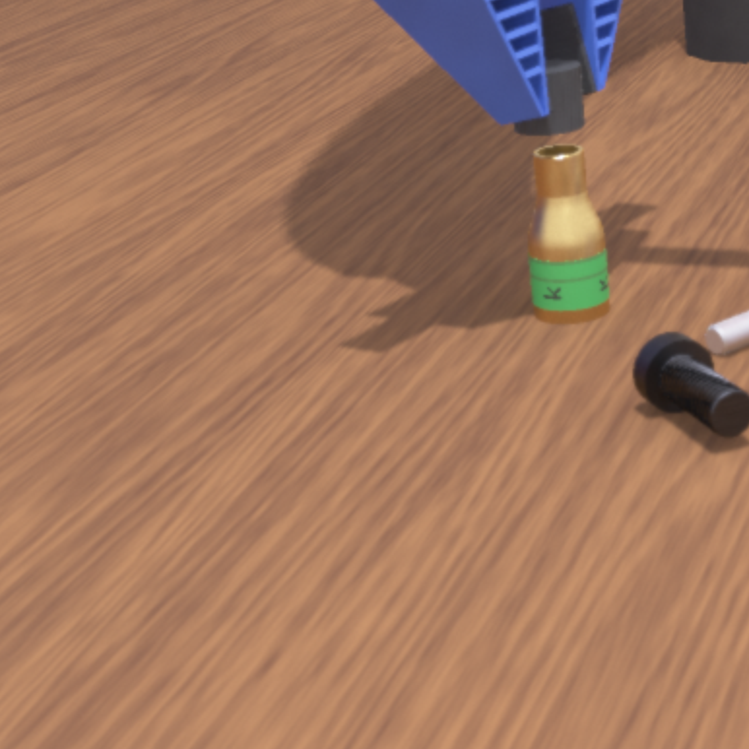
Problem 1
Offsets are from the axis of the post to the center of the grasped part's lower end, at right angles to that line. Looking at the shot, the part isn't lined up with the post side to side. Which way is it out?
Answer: Left
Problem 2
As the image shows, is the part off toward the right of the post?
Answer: No
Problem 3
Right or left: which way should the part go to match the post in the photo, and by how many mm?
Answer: Right, 1.8 mm
